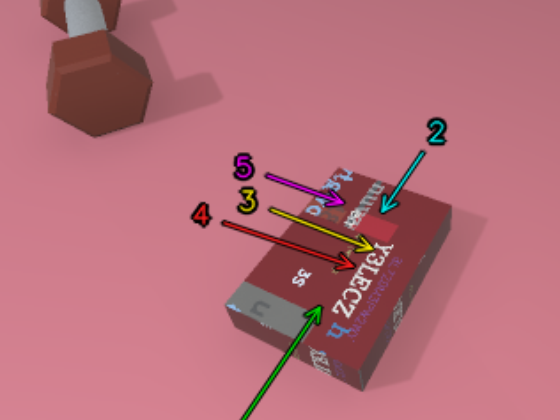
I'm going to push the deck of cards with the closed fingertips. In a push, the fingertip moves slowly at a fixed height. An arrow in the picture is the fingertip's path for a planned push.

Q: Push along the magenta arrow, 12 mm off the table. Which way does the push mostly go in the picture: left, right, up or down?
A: right

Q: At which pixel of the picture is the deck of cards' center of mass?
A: (348, 263)

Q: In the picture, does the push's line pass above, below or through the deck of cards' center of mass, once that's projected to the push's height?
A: Above it

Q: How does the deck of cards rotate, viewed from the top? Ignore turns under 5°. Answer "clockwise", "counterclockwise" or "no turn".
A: clockwise
